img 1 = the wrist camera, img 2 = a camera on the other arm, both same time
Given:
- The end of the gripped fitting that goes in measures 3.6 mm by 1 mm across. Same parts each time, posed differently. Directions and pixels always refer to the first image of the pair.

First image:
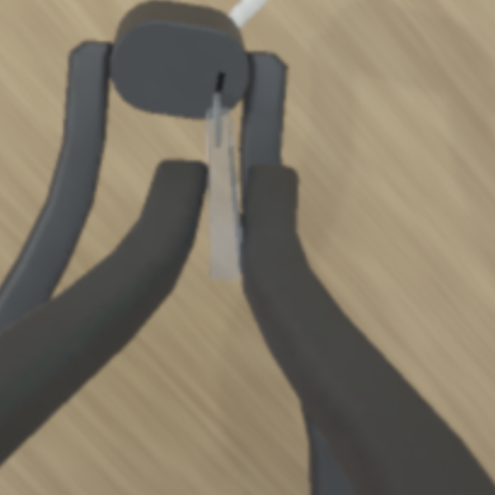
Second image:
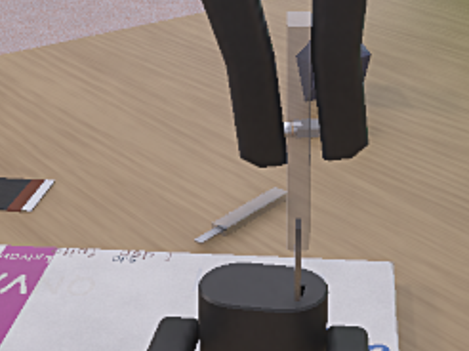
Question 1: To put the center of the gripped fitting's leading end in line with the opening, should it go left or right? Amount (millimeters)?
1.1 mm right
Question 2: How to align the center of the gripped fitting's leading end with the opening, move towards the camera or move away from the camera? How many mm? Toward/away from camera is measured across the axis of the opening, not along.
3.1 mm towards
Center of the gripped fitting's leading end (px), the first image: [216, 102]
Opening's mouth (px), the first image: [220, 83]
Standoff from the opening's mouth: 0.8 mm

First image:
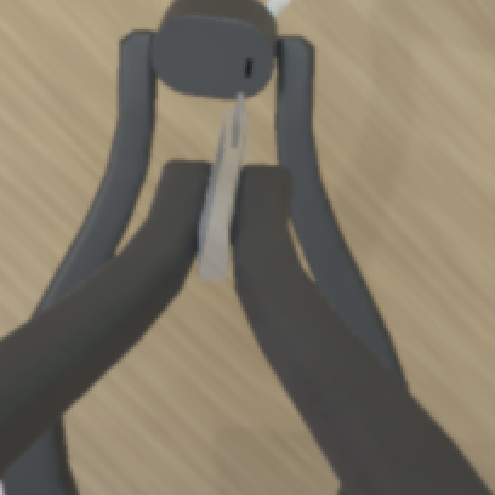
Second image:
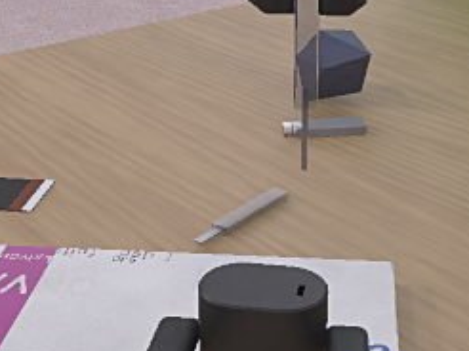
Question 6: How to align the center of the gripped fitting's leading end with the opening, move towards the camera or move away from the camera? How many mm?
2.4 mm away
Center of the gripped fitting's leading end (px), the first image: [241, 102]
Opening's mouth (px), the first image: [248, 68]
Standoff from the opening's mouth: 23.5 mm

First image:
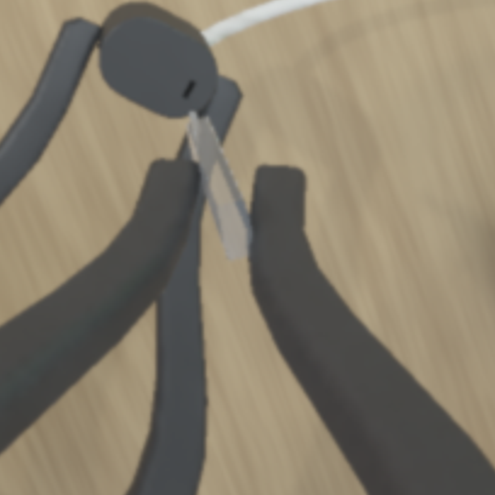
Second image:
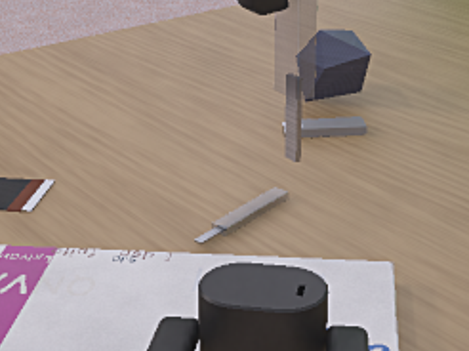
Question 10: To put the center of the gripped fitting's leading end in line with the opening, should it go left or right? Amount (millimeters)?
0.9 mm right
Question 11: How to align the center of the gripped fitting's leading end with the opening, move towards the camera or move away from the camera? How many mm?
1.8 mm away
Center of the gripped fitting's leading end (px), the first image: [193, 121]
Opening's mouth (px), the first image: [189, 89]
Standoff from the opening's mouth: 25.5 mm

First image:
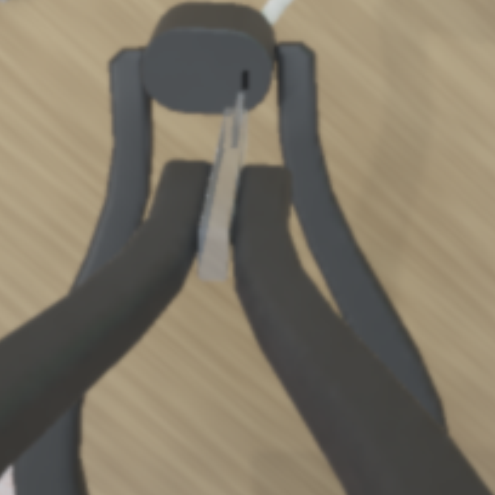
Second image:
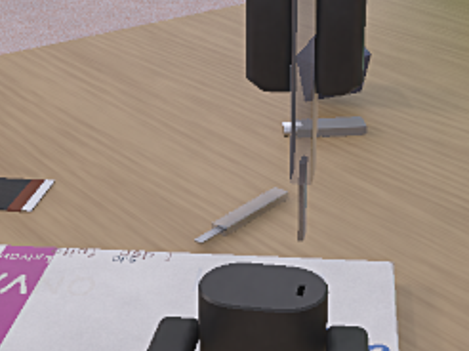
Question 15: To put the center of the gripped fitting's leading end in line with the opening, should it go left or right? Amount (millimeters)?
0.0 mm
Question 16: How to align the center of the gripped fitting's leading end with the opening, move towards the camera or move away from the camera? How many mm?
0.0 mm
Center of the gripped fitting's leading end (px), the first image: [241, 102]
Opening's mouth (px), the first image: [245, 79]
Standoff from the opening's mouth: 10.9 mm

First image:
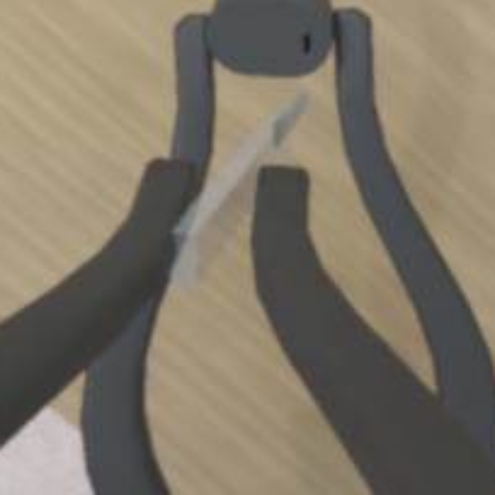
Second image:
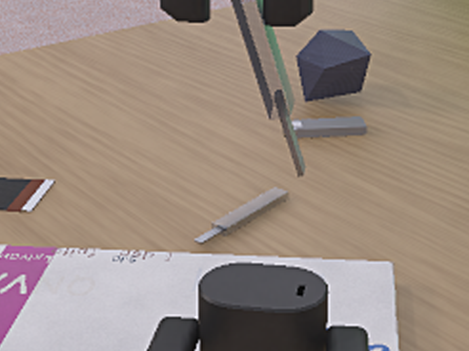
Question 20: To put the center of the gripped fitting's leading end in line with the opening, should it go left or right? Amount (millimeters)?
0.0 mm
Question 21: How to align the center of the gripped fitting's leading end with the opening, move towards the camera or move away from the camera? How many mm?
1.3 mm towards
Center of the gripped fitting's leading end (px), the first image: [304, 98]
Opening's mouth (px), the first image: [306, 43]
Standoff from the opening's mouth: 24.0 mm
